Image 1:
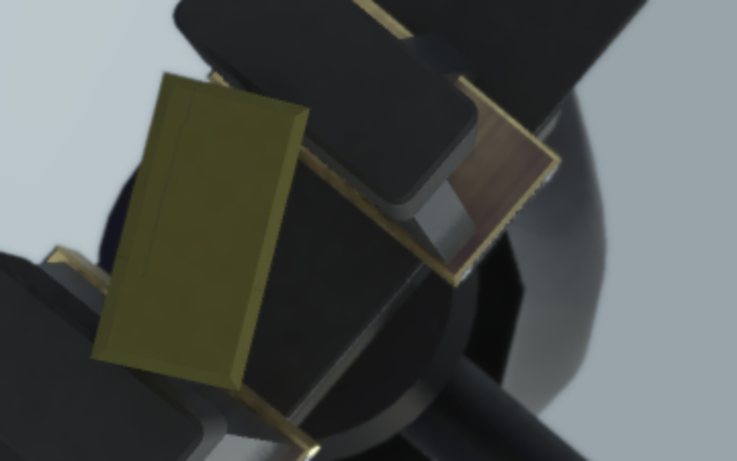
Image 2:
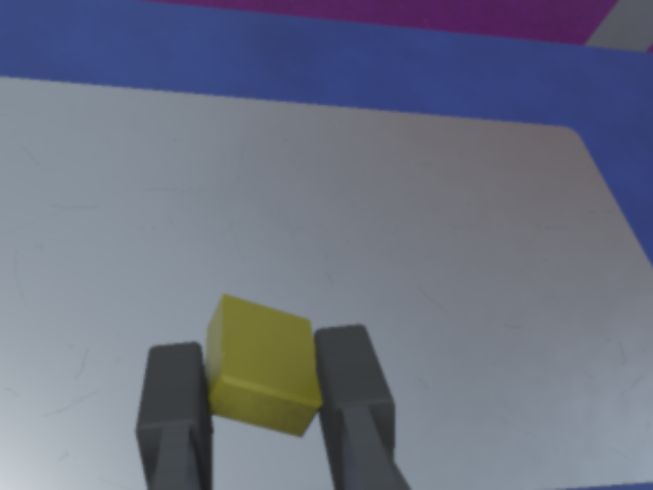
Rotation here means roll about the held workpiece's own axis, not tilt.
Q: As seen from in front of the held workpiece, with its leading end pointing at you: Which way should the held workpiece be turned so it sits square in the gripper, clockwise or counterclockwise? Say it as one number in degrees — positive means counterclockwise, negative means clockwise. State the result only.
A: -26

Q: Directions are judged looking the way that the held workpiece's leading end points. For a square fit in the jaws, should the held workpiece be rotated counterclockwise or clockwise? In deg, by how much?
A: Counterclockwise, 26°

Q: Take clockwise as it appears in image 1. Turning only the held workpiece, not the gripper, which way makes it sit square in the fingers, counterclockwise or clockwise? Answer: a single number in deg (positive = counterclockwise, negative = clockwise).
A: -26
